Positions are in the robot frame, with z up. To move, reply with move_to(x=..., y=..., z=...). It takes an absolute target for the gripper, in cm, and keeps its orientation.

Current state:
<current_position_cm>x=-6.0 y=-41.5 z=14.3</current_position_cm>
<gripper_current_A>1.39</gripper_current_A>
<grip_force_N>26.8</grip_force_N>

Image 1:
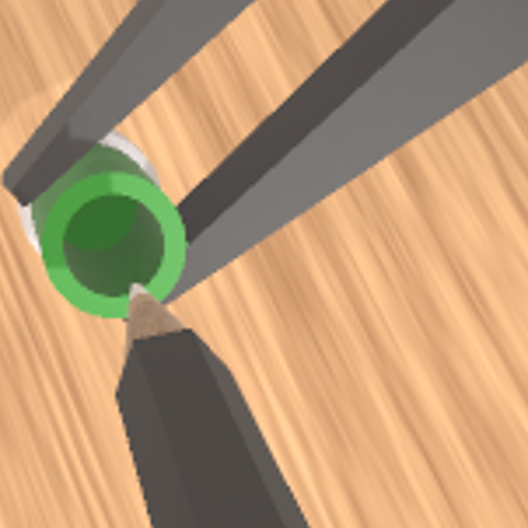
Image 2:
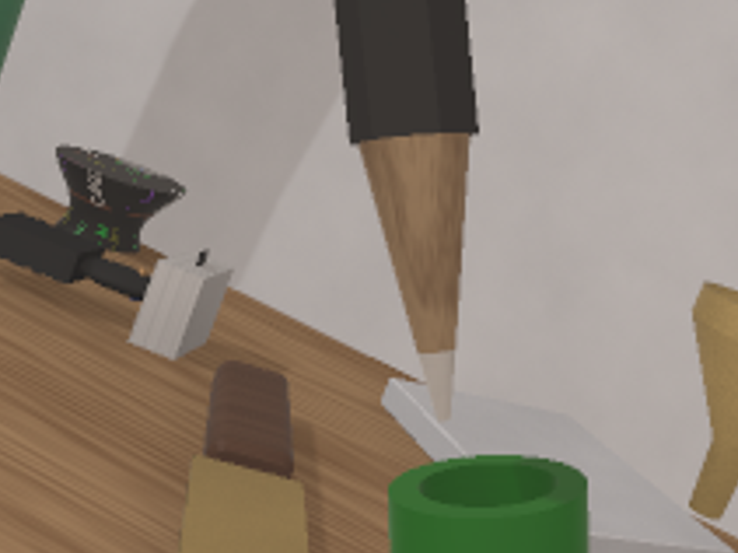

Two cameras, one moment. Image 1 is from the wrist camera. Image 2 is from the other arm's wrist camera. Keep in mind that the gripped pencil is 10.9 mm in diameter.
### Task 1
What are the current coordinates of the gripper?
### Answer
x=-6.0 y=-41.5 z=14.3
